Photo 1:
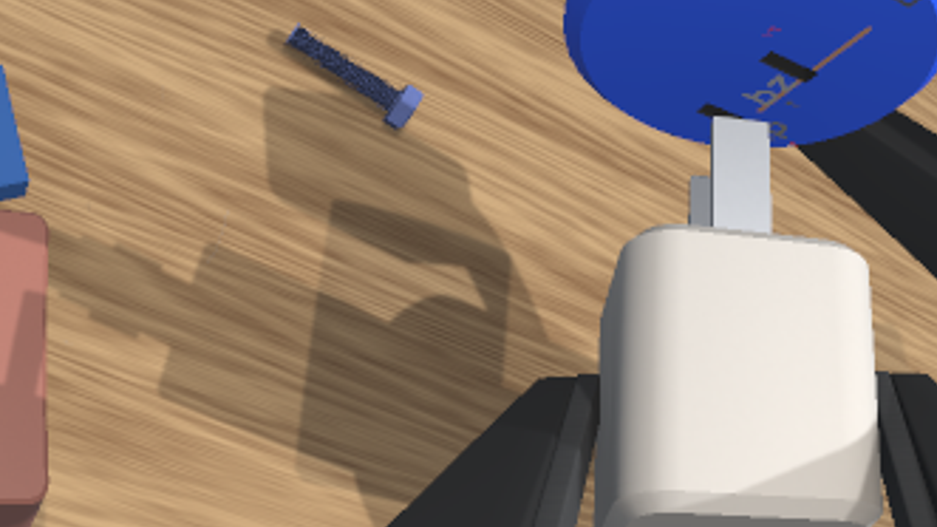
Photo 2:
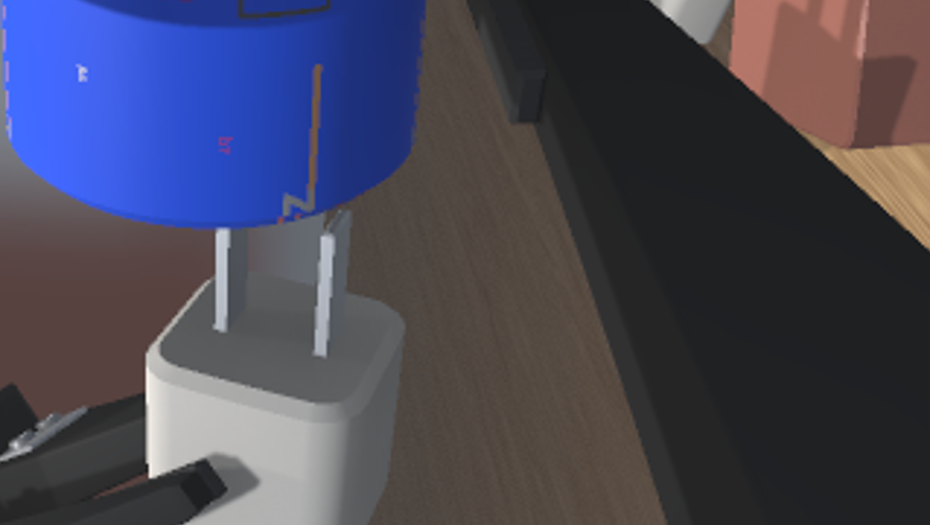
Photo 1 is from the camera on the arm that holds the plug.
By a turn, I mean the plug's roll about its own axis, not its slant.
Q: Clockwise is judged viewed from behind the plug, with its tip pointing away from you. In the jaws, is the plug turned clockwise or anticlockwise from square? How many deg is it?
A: Clockwise, 13 degrees
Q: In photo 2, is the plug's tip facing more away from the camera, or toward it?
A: Toward
